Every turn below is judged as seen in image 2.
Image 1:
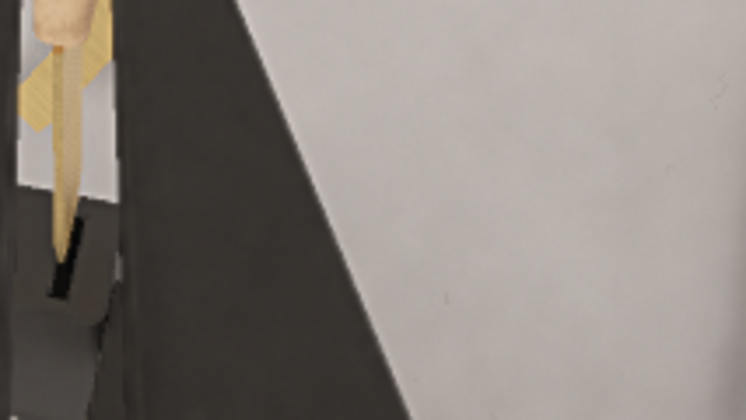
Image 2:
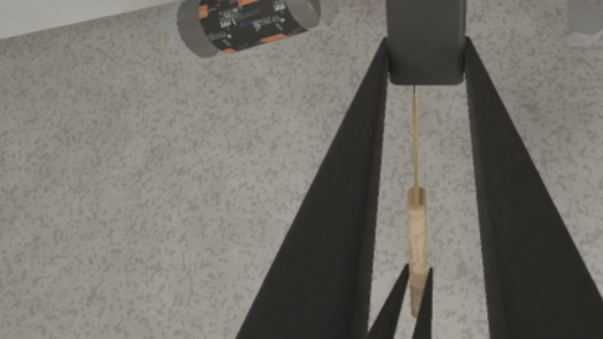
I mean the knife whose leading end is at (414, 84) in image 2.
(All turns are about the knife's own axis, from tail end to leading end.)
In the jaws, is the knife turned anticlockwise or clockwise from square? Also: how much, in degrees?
12° anticlockwise

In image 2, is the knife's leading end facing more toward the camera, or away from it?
Toward

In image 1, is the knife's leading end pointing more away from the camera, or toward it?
Away
